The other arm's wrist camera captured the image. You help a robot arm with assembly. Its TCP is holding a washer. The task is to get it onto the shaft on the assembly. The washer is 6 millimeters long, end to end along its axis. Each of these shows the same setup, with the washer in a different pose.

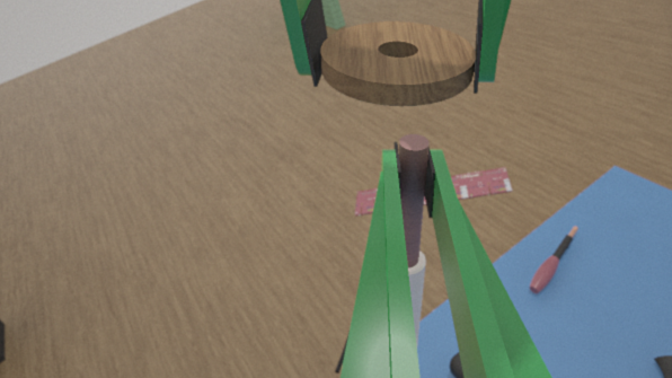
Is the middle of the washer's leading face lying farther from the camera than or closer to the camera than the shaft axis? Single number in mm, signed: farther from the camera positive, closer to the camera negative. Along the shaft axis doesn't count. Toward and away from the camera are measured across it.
-4.1

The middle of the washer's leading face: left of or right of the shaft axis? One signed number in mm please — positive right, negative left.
-5.6

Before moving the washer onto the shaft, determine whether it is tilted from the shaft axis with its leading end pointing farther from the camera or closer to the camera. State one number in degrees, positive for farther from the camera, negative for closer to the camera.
0

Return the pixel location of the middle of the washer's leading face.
[397, 69]

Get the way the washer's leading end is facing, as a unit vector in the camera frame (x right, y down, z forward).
[-0.02, 0.85, 0.53]

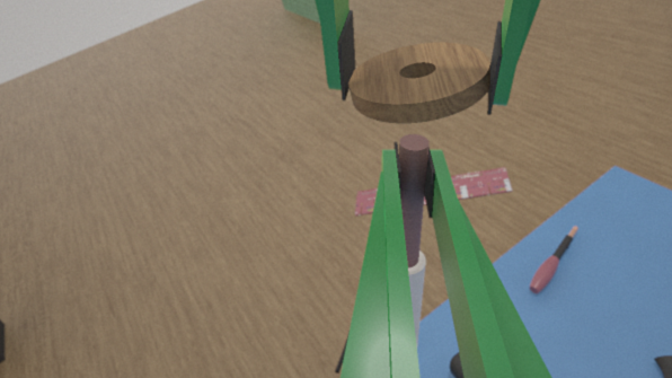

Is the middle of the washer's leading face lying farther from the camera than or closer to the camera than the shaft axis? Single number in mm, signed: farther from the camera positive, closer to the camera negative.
3.9

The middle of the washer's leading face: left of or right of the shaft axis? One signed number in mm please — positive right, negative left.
0.6

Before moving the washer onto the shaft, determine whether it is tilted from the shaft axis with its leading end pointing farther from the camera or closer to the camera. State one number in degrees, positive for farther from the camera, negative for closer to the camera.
-1

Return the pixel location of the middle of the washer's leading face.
[420, 88]

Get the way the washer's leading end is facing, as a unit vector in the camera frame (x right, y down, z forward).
[0.18, 0.86, 0.49]

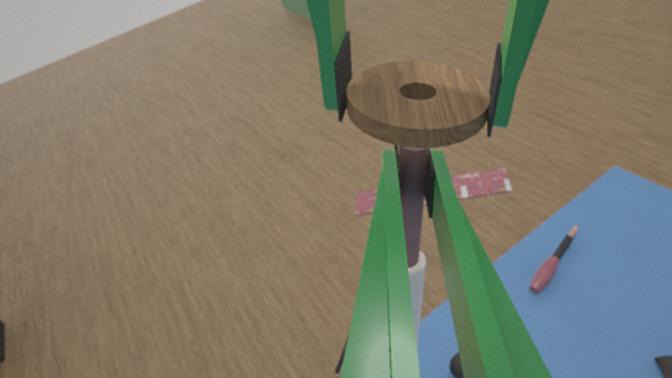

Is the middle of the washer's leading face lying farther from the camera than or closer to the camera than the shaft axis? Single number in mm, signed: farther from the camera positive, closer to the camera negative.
0.0

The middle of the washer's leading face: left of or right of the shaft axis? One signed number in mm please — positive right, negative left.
0.0

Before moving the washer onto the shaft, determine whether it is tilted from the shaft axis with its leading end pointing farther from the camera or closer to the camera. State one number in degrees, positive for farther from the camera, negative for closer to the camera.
0

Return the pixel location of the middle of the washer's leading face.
[416, 109]

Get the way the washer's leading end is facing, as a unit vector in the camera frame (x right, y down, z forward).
[-0.02, 0.85, 0.53]

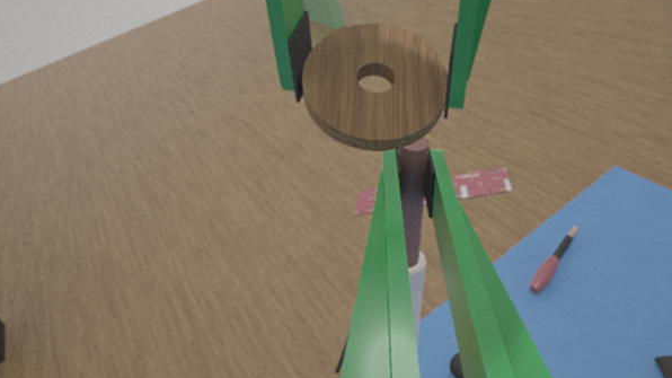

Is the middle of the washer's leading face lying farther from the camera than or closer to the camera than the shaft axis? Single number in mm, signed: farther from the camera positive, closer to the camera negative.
0.1

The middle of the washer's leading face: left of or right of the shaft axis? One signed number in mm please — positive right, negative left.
-11.5

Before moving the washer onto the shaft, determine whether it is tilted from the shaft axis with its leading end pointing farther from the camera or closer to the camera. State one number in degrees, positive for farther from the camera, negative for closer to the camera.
25

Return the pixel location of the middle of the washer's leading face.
[374, 90]

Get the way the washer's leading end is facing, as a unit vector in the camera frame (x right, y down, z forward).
[-0.07, 0.54, 0.84]

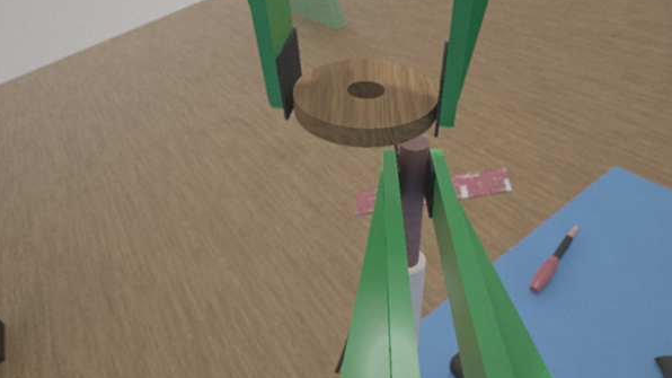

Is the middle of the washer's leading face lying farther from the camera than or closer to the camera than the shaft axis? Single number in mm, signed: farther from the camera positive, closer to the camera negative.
-2.6

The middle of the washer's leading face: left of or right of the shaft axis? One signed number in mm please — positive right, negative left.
-13.6

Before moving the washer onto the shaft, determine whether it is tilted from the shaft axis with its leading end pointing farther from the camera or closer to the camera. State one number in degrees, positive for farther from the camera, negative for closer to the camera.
0

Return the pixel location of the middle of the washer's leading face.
[365, 108]

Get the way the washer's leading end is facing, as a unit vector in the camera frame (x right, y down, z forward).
[-0.03, 0.85, 0.53]

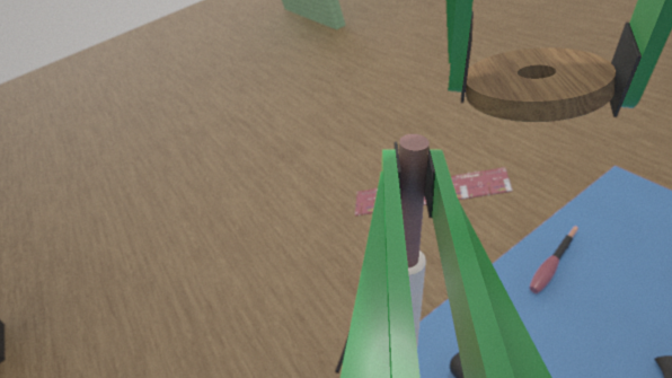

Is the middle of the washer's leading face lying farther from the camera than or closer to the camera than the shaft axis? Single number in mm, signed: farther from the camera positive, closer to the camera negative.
8.8

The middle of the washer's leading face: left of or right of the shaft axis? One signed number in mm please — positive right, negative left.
30.8

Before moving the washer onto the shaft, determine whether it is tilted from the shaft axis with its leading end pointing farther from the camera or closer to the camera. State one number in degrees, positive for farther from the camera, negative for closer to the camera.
-4

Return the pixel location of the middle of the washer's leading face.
[536, 90]

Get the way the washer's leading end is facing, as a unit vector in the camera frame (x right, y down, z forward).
[0.15, 0.89, 0.43]
